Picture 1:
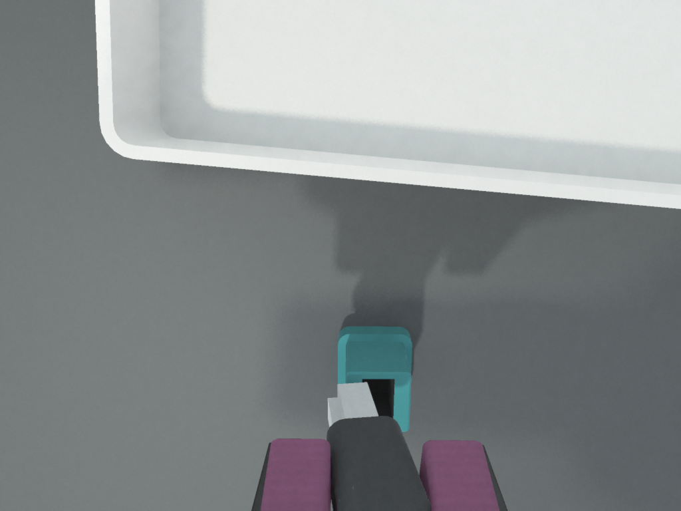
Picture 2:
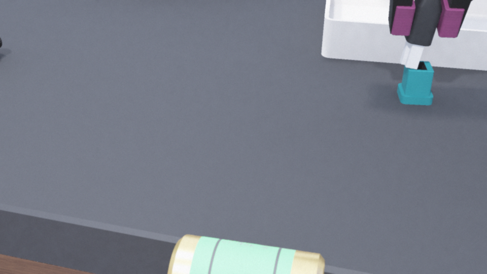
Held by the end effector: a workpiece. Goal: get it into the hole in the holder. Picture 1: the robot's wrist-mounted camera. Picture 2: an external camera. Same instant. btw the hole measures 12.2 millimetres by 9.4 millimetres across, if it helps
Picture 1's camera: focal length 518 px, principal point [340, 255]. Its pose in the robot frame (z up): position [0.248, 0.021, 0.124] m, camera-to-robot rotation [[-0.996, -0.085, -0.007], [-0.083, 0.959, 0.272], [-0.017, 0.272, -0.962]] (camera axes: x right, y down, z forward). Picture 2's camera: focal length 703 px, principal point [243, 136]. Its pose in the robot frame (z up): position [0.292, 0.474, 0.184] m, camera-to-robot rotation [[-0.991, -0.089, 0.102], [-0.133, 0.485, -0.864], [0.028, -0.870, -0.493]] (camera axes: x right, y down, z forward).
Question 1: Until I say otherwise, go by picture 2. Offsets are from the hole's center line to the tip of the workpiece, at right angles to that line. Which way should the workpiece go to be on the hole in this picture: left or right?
right
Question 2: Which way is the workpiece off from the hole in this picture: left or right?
left
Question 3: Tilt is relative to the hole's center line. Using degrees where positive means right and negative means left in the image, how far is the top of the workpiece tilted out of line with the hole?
8°
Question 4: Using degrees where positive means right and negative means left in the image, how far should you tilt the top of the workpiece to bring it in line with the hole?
-8°
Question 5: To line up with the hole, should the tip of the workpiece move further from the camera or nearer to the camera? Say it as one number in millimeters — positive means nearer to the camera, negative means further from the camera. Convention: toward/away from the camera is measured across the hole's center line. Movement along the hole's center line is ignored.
-1.6
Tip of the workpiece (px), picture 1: [352, 405]
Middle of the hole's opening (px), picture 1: [377, 403]
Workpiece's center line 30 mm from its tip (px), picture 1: [377, 503]
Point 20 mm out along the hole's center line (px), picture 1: [383, 461]
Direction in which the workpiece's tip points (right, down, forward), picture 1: [-0.12, -0.27, 0.95]
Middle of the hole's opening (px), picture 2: [419, 65]
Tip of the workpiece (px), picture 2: [409, 64]
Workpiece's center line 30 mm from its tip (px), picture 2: [424, 16]
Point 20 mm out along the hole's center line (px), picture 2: [424, 33]
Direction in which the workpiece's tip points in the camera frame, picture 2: [-0.17, 0.85, 0.50]
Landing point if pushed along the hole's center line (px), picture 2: [409, 65]
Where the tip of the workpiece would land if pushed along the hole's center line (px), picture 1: [352, 404]
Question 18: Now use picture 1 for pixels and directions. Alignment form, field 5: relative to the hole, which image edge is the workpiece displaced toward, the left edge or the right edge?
Left edge
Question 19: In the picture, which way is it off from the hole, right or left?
left
